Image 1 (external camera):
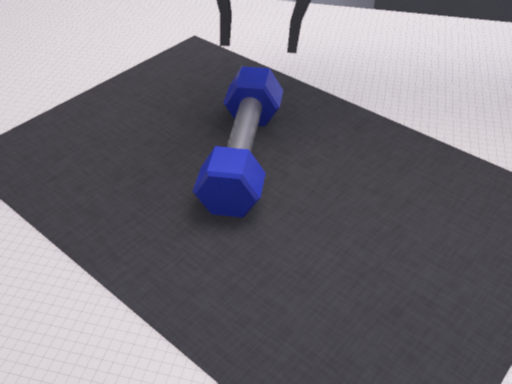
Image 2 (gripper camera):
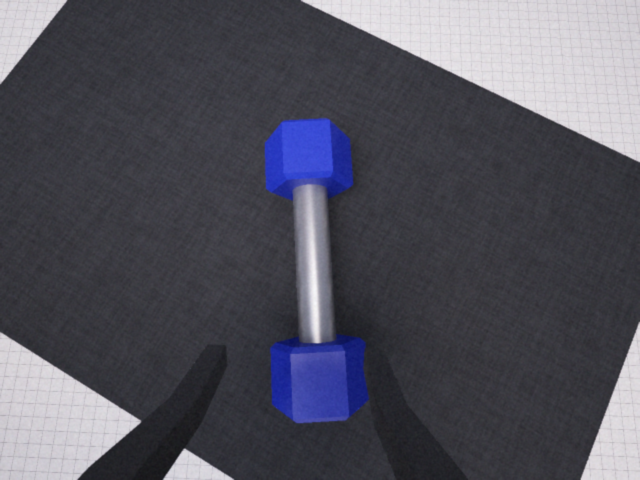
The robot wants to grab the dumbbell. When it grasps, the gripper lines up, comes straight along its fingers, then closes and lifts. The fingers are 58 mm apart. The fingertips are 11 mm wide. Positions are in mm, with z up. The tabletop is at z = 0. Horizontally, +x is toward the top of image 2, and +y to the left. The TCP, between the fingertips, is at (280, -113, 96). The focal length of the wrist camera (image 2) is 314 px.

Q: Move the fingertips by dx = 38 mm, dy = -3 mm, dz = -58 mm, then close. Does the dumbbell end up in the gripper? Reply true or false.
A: false

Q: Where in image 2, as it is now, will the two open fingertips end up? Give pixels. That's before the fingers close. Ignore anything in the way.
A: (261, 273) and (354, 275)

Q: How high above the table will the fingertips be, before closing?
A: 38 mm
